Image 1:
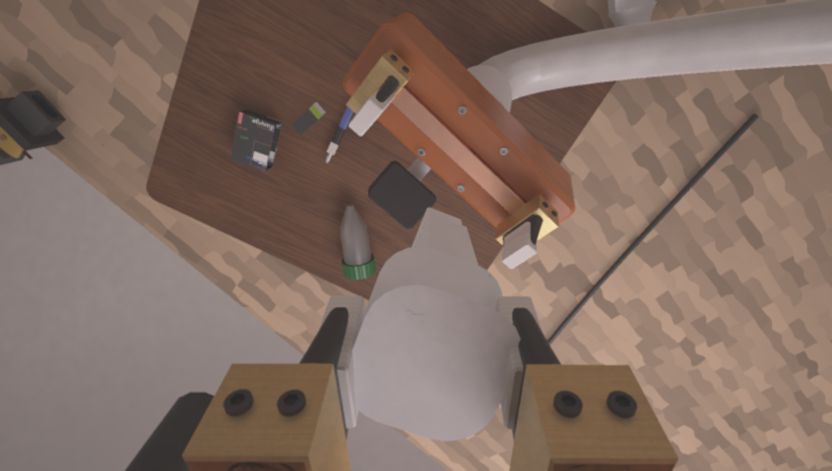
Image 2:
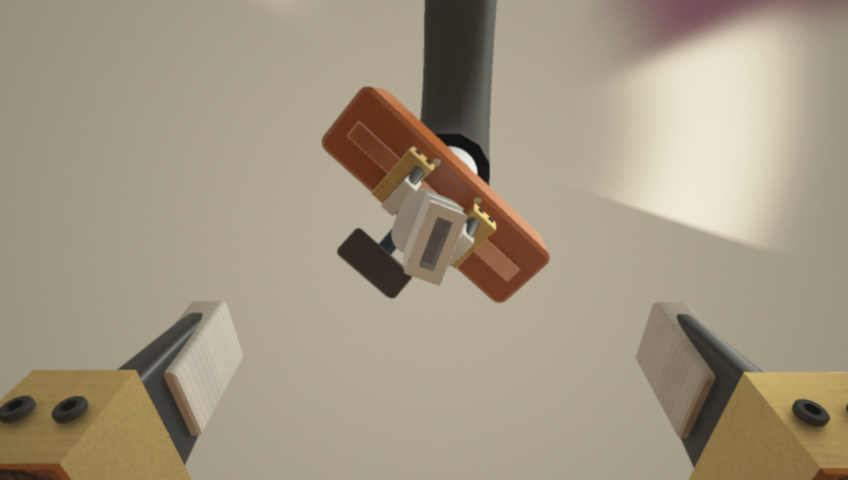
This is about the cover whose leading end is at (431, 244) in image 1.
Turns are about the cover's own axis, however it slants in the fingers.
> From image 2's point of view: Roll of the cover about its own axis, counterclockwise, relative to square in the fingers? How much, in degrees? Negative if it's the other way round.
21.2
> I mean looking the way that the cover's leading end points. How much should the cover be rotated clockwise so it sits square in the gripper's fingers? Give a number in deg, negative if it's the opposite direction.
-21.2
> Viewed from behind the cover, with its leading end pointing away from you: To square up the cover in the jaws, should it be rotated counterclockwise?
Yes
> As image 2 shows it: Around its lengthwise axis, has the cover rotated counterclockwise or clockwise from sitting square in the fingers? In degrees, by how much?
Counterclockwise, 21.2 degrees
